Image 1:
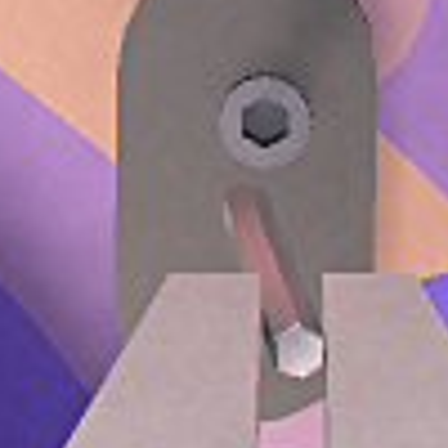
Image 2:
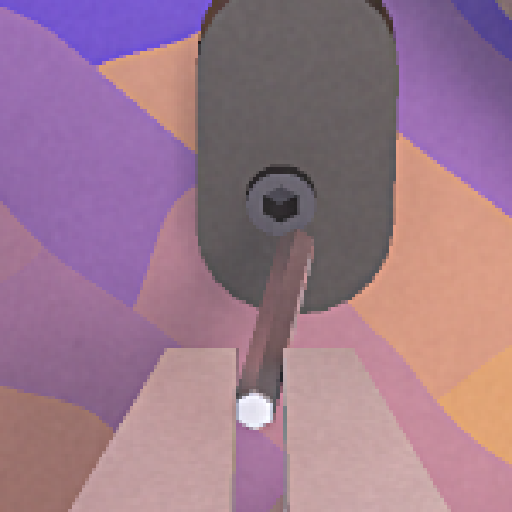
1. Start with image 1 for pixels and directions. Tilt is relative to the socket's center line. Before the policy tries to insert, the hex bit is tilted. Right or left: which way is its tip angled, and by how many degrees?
Left, 6.8 degrees
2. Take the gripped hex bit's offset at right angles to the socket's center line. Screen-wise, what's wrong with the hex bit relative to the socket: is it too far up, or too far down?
It's too far down on the screen.
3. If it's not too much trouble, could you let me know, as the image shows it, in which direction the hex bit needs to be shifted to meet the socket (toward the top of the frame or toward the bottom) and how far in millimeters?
Toward the top of the frame, 3.6 mm
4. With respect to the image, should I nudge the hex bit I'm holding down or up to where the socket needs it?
up
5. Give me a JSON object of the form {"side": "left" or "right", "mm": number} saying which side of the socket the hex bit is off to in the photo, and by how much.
{"side": "left", "mm": 1.3}
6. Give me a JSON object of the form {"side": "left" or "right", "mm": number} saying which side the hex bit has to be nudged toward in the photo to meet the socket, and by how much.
{"side": "right", "mm": 1.3}
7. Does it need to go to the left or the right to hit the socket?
right
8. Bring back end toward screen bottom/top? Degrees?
Toward screen top, 5.4°
